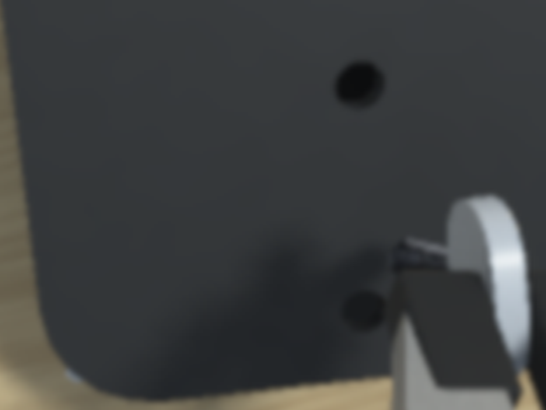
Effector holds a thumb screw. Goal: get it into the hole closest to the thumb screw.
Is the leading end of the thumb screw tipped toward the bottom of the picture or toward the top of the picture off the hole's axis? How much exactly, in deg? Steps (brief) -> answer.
Leading end at (409, 258)
30 mm back along its center line: (485, 288)
If it were straight, that would be at (485, 354)
The difference has a component of 62.2 px toward the top of the picture
At about 7.63 px/mm, that's 62.2 / 7.63 = 8.2 mm
Its back end leans asin(8.2 / 30) = 16° that way, so its leading end points toward the bottom of the picture
Answer: 16 deg down
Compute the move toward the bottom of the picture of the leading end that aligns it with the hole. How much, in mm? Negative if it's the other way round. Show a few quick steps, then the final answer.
Leading end at (409, 258), hole at (364, 311)
Gap along the axis ≈ 7.6 mm
Pushed straight in, it lands at (393, 238)
Its miss has a component of 73.8 px toward the top of the picture
Scale that way ≈ 6.12 px/mm
Offset = 73.8 / 6.12 = 12.1 mm
Answer: 12.1
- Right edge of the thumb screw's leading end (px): (429, 258)
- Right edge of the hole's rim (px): (387, 311)
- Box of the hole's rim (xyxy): [340, 290, 387, 333]
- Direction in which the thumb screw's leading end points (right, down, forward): [0.02, -0.09, 1.00]
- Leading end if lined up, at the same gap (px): (378, 333)
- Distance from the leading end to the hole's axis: 12.5 mm
